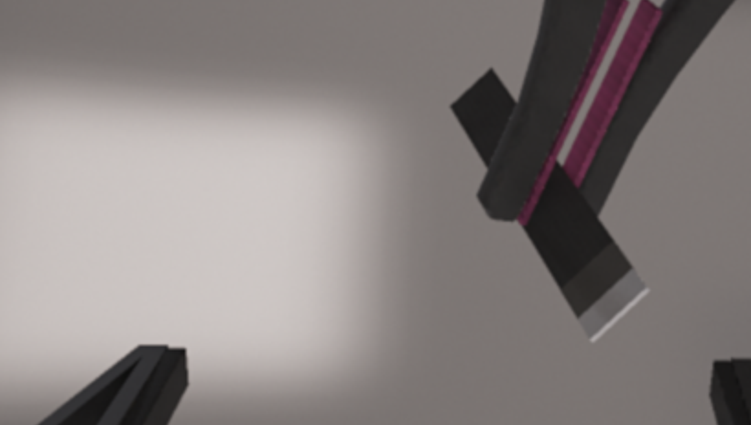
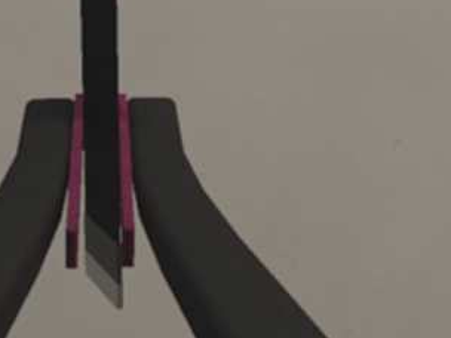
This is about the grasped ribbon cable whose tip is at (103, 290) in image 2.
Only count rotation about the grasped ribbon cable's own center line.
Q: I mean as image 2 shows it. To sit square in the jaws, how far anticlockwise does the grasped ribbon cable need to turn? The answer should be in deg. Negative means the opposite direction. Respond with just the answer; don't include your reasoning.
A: -27
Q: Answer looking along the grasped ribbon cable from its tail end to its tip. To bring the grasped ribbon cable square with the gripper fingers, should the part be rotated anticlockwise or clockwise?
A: Clockwise
